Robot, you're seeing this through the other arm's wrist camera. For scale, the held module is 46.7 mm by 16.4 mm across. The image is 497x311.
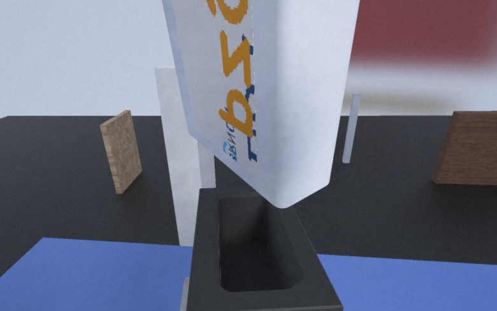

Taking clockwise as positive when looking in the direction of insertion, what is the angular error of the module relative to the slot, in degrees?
-30°
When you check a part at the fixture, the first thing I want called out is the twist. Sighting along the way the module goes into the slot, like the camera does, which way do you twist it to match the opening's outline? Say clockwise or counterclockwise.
clockwise
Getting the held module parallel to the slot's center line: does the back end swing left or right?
Right
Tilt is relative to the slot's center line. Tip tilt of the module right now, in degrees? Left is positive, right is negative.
-2°
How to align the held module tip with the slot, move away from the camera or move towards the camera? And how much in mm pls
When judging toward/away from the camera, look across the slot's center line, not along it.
Towards, 2.9 mm
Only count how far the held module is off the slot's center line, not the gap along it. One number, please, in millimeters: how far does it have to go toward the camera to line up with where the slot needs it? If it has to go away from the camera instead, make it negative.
+2.9 mm
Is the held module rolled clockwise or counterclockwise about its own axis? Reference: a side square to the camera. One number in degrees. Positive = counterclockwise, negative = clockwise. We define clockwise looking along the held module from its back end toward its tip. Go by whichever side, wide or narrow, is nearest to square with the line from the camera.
34
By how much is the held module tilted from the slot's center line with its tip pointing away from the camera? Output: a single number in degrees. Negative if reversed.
16
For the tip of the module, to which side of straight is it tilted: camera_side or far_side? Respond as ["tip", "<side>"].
["tip", "far_side"]
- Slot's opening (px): (249, 228)
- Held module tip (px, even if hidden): (248, 154)
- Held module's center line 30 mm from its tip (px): (242, 39)
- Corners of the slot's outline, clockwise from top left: (217, 195), (267, 192), (300, 283), (219, 288)
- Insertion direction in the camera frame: [0.04, 0.90, 0.43]
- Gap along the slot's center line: 22.7 mm
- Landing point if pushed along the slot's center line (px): (249, 223)
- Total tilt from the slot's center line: 16°
